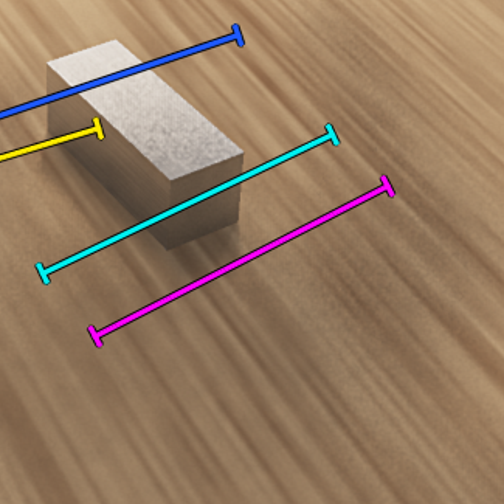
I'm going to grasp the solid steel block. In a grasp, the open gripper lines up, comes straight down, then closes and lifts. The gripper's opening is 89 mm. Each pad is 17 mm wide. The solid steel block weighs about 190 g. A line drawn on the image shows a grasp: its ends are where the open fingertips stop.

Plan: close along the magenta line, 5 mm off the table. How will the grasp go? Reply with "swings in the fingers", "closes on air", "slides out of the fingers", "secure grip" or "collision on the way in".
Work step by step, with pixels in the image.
Open fingertips: [95, 336] and [387, 186]
Way in: clear.
Between the pads: nothing. They close 7 mm to the side of it.
Answer: closes on air
